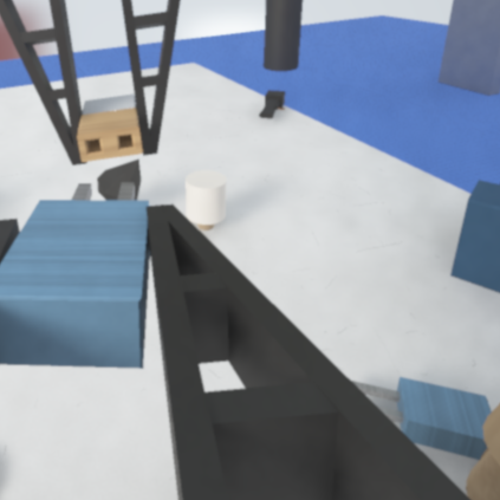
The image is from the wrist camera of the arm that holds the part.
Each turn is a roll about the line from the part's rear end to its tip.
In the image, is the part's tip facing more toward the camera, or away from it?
Away

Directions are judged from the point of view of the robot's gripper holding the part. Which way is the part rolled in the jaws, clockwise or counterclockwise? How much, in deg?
Clockwise, 4°

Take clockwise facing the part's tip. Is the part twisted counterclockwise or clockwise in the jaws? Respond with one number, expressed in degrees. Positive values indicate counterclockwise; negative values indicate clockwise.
4
